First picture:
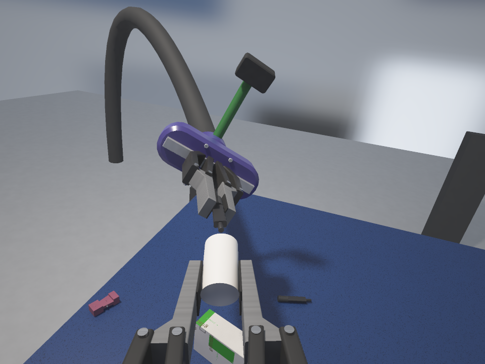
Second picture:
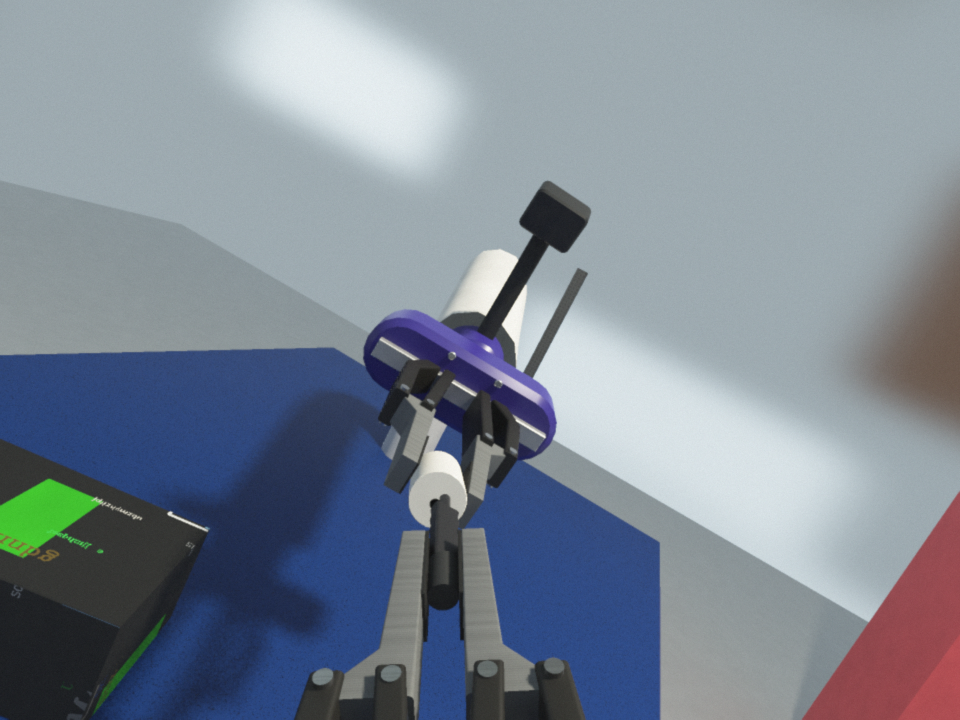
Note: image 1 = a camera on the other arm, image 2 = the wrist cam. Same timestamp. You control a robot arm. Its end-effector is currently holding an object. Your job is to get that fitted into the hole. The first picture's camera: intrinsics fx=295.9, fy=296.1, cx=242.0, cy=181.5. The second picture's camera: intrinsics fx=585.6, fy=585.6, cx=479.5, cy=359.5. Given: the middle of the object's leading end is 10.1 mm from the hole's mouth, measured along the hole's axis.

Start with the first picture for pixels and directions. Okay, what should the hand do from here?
Tilt the object's rear end 5° to the right and 15° nearer to the camera, pivoting on its tip. Move the object 0.6 mm to the right and 6.1 mm further from the camera. Then push it straight in.
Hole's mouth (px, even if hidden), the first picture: (221, 246)
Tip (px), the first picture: (221, 230)
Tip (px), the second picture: (444, 498)
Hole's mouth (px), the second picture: (435, 504)
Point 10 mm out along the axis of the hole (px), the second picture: (435, 511)
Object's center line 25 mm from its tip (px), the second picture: (444, 538)
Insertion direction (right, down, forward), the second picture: [-0.09, -0.04, 1.00]
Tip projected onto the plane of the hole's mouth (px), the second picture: (444, 491)
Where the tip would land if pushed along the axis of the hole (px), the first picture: (220, 240)

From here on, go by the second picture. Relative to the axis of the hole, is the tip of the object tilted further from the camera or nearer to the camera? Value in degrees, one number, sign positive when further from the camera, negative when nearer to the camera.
-15
